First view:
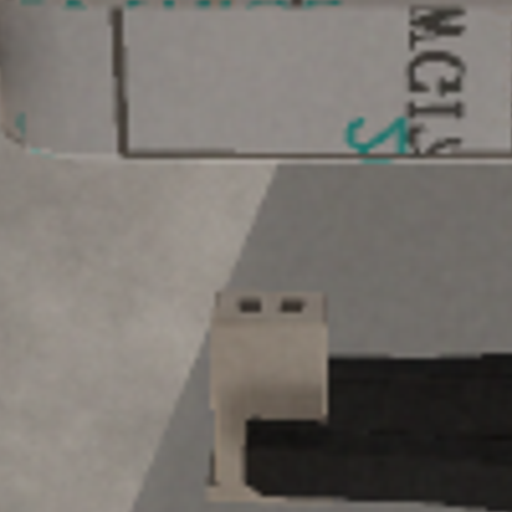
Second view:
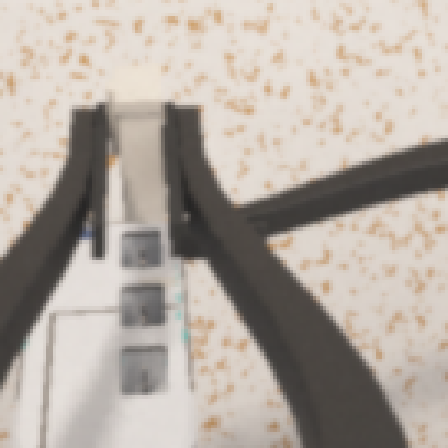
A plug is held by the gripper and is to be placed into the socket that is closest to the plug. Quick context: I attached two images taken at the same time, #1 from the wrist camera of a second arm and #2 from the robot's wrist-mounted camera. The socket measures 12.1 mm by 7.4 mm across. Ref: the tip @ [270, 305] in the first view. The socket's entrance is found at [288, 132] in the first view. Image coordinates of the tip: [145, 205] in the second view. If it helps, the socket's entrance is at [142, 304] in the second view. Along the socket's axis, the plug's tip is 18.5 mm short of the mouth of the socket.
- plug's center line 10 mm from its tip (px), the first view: [270, 389]
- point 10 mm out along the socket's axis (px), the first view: [289, 223]
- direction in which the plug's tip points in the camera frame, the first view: [0.02, -0.95, -0.30]
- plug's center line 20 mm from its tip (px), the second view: [138, 93]
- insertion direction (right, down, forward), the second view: [0.07, 0.89, 0.45]
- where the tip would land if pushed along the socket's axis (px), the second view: [151, 297]
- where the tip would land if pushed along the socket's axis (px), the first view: [267, 139]

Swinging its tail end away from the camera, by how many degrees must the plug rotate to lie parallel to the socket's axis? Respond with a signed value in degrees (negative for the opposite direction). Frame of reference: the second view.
-1

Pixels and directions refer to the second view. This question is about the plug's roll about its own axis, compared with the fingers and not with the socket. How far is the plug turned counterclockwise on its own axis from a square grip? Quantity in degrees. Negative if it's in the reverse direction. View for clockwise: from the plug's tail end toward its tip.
0

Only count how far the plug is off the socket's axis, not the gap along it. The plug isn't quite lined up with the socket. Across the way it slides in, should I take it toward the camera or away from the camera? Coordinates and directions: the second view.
toward

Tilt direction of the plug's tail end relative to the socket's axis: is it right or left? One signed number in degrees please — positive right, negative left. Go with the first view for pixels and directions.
-1
